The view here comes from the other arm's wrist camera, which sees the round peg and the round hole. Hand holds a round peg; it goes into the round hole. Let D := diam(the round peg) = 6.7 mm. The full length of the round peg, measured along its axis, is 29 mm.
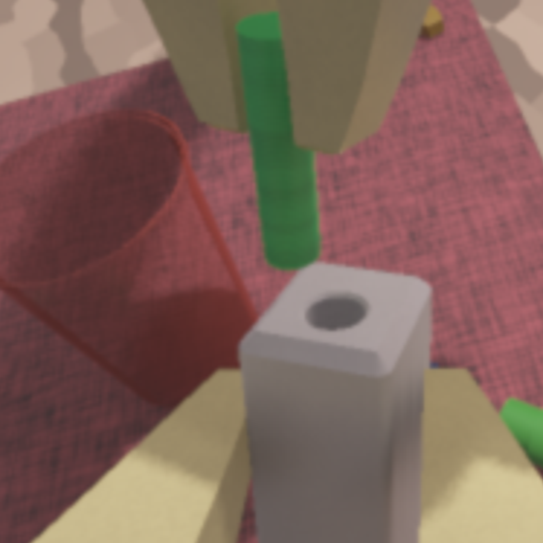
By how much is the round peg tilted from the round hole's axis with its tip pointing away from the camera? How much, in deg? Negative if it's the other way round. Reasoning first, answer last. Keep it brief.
If it were straight, the round peg would be seen about 61° from end-on
It's seen about 50° from end-on
Its rear end leans 61 - 50 = 11° towards the camera, so its tip points away from the camera
Answer: 11
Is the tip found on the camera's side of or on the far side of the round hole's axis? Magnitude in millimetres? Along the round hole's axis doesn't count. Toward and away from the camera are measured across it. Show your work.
Tip at (292, 251), round hole at (335, 310)
Gap along the axis ≈ 7.2 mm
Pushed straight in, it lands at (295, 303)
Its miss has a component of 9.8 px away from the camera
Scale that way ≈ 4.64 px/mm
Offset = 9.8 / 4.64 = 2.1 mm
Answer: Far side, 2.1 mm
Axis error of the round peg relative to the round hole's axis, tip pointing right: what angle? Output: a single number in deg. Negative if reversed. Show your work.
Tip at (292, 251)
20 mm back along its center line: (278, 103)
If it were straight, that would be at (282, 90)
The difference has a component of 4.0 px left
At about 9.62 px/mm, that's 4.0 / 9.62 = 0.4 mm
Its rear end leans asin(0.4 / 20) = 1° that way, so its tip points right
Answer: 1
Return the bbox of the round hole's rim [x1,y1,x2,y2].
[304, 293, 365, 327]
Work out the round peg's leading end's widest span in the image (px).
58 px
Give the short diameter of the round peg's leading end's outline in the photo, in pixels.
36 px
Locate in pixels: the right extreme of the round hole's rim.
(365, 307)
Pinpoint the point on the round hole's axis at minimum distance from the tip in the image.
(333, 257)
